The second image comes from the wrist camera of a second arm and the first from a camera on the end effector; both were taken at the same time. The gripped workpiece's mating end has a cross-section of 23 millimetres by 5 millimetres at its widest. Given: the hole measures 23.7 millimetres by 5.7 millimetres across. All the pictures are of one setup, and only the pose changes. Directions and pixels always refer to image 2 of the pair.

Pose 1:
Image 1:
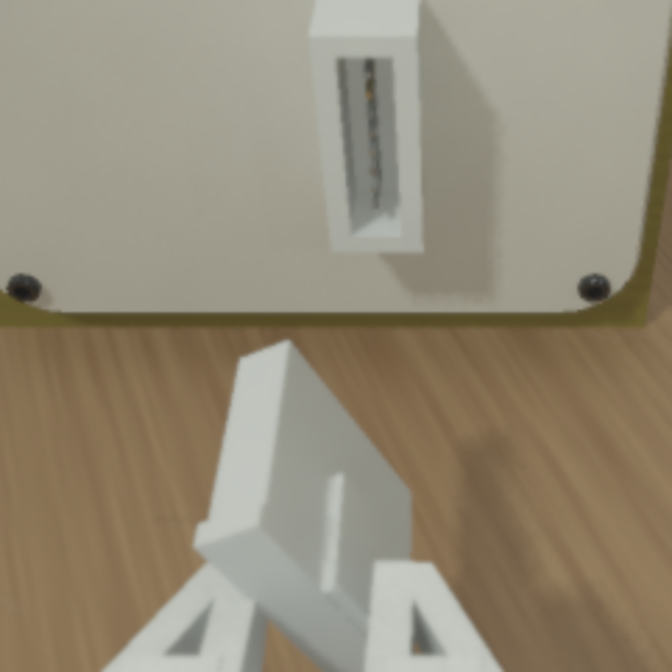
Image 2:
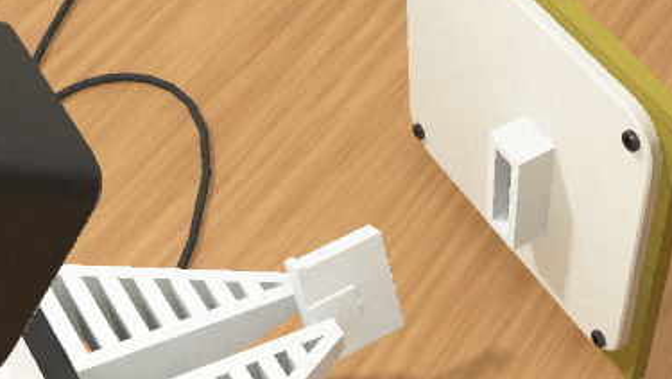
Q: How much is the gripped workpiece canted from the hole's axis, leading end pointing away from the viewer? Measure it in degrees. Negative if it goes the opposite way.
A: 3.8

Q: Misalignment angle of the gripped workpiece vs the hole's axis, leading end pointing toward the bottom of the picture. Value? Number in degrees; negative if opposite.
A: 0.7

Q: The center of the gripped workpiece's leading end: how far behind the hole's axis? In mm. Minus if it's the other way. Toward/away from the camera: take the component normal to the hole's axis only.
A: 11.1
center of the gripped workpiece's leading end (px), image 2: (387, 274)
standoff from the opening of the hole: 26.9 mm

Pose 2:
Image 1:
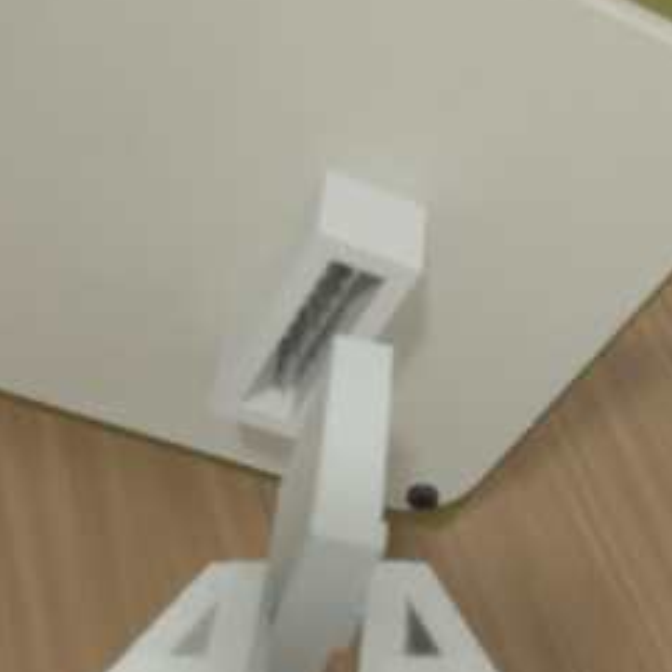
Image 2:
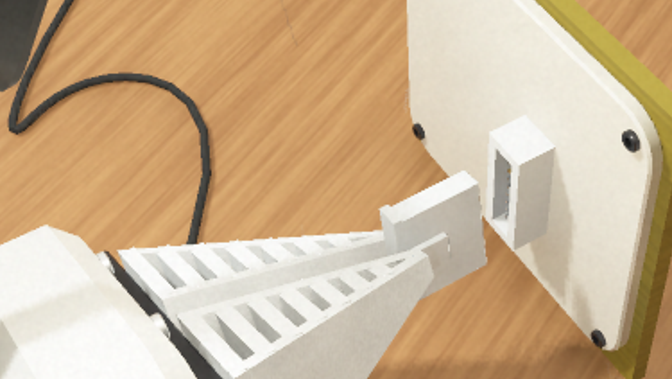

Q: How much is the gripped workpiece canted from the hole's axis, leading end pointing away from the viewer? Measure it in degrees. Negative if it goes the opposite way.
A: 0.0

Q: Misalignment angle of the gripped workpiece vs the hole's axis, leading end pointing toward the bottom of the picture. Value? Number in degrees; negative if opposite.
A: 0.0

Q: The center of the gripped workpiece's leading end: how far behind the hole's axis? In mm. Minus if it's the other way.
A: -2.4
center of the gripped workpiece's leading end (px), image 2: (476, 217)
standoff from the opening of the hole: 8.4 mm

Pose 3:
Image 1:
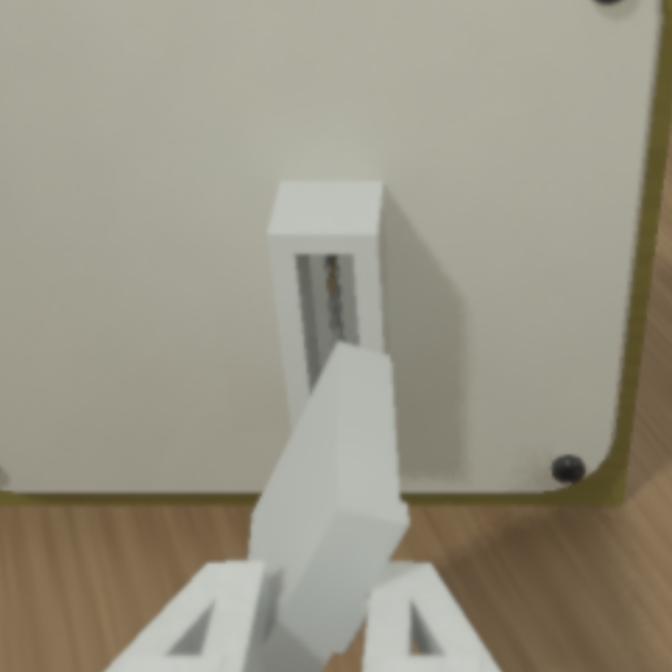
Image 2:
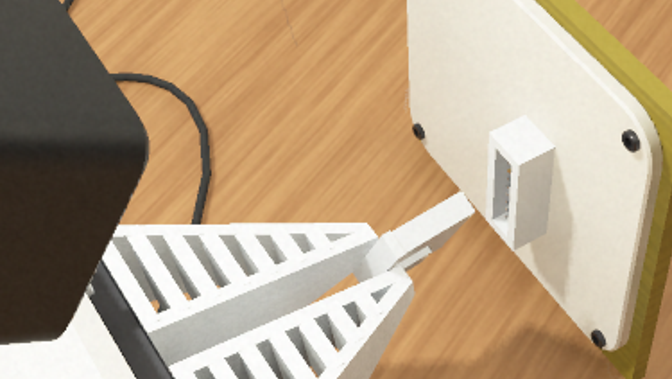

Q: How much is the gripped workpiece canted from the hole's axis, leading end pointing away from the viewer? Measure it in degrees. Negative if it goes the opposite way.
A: 5.0

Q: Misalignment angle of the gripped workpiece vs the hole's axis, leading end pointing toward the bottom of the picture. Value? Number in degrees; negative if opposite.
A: -3.2

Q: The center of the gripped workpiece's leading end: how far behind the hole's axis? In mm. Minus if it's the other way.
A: 0.1
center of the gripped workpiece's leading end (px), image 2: (452, 219)
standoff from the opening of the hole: 12.5 mm
